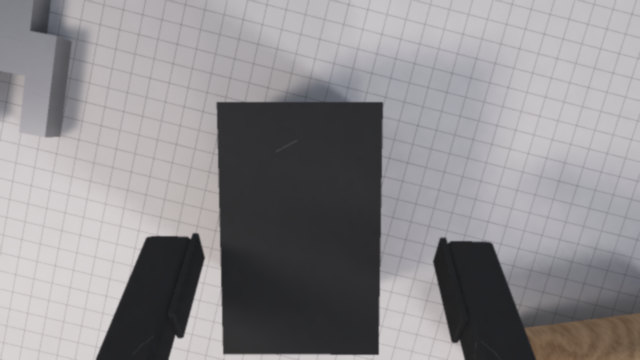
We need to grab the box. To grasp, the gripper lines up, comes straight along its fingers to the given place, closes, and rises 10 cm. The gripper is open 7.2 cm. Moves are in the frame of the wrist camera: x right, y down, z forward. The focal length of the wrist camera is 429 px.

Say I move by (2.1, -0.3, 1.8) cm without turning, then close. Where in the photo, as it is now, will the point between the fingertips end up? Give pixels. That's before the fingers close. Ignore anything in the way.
(378, 231)

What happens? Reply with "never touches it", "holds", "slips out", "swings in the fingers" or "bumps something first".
bumps something first

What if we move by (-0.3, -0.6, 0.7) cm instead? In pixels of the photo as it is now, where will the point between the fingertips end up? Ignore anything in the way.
(310, 226)

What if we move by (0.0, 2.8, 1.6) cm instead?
(319, 321)
